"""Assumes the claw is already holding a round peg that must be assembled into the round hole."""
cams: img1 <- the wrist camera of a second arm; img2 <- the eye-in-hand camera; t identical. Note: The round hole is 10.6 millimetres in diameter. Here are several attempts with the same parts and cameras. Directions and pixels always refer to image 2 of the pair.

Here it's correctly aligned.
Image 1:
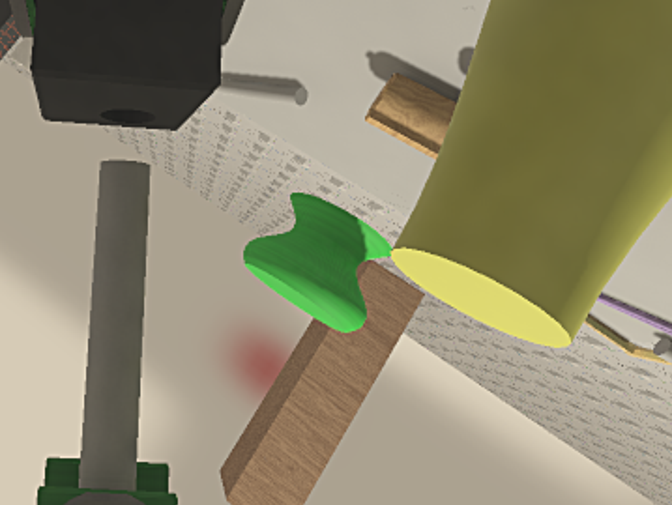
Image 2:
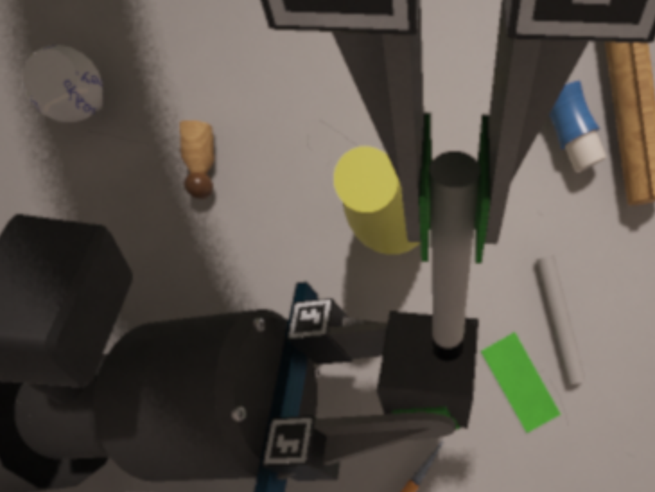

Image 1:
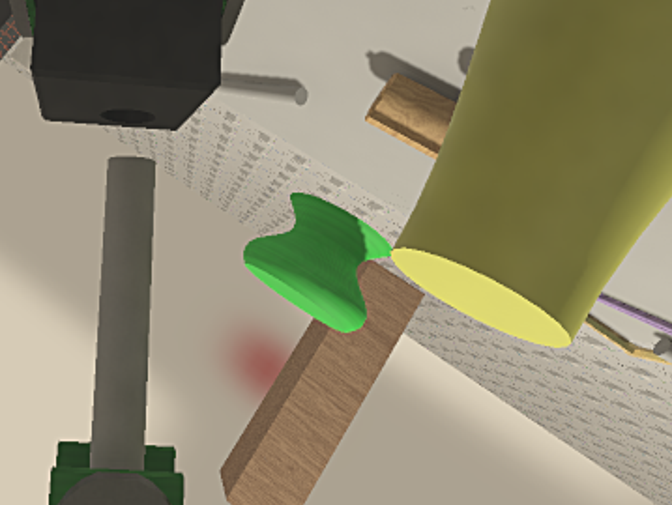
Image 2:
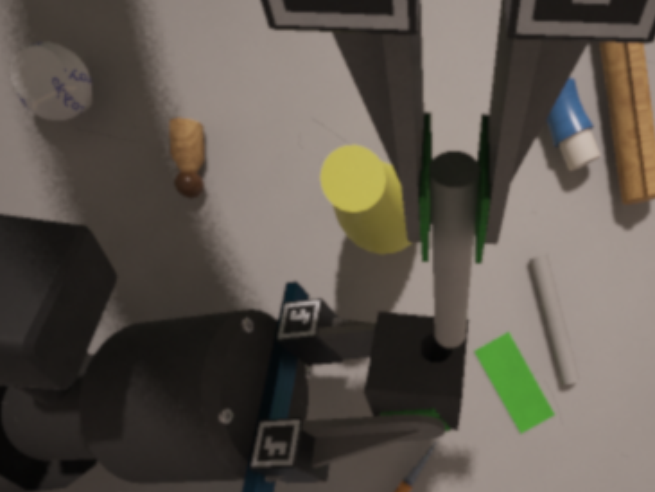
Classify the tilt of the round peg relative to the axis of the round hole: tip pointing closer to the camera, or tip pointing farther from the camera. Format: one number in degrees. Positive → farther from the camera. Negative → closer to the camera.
0

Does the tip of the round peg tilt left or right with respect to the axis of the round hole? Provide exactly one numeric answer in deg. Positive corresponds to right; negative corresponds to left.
1

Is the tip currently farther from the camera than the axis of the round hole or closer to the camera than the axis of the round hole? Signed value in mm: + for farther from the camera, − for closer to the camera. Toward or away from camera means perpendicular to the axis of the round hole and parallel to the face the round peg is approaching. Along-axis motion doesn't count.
1.3

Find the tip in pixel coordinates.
[450, 333]

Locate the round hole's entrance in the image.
[436, 347]

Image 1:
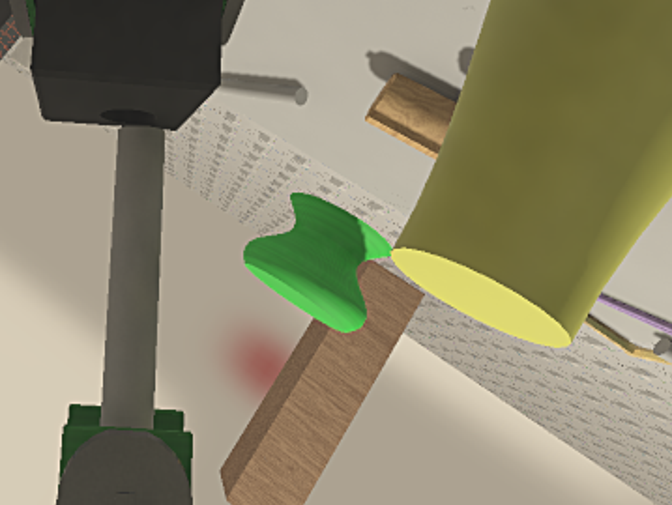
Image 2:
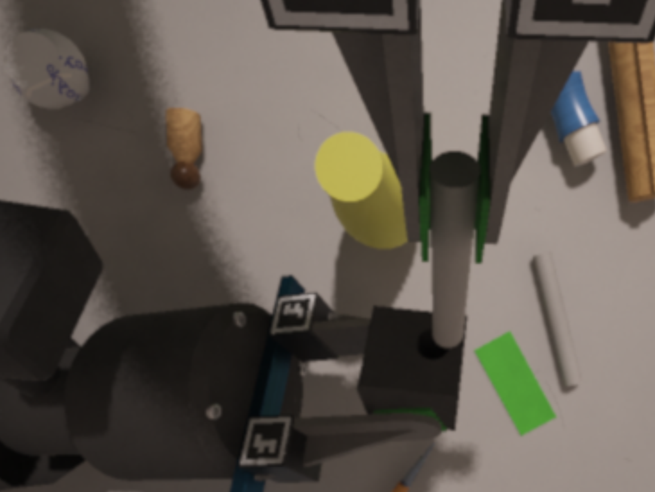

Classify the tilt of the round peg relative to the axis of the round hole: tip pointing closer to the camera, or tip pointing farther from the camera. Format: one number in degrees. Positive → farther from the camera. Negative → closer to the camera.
0

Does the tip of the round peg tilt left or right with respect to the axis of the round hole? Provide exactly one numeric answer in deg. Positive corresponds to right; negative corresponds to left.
0

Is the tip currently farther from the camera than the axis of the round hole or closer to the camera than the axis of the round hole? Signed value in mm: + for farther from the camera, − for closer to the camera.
2.8

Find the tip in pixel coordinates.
[448, 333]

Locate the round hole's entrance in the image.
[433, 344]
